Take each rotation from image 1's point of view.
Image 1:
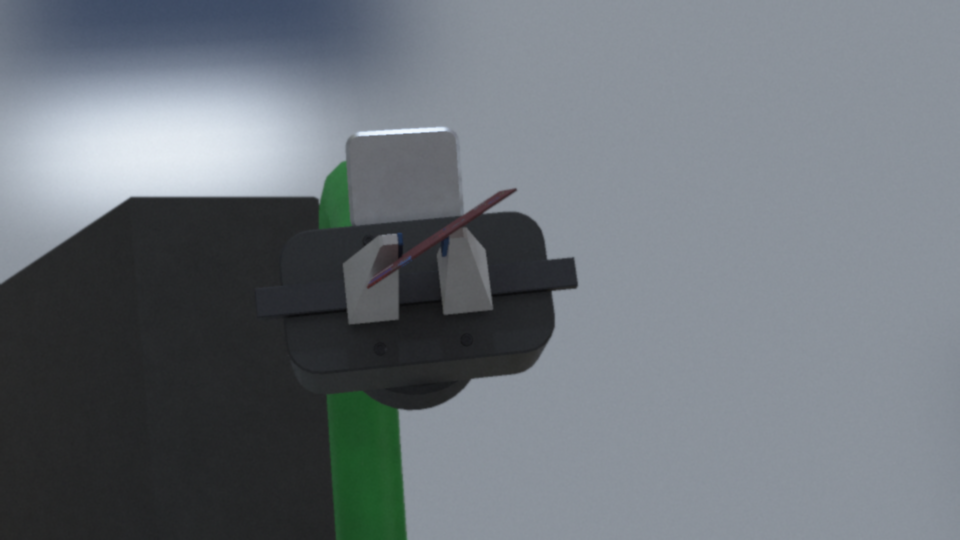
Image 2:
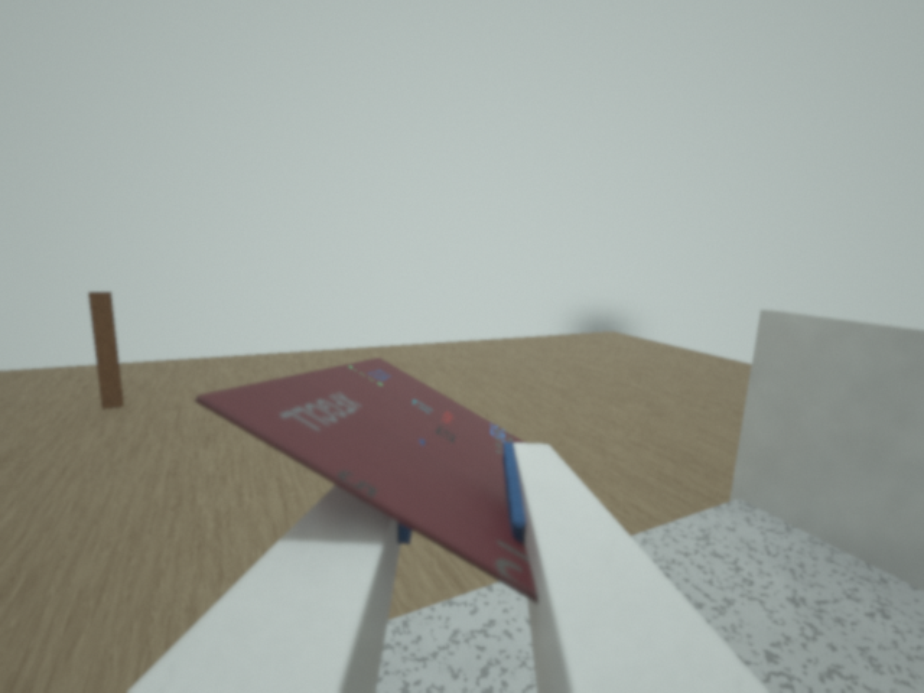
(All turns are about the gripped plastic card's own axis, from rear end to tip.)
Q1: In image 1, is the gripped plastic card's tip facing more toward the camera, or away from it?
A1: toward
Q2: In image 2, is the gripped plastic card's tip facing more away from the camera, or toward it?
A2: away
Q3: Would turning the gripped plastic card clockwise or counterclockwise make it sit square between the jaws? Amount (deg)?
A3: 28.1° clockwise
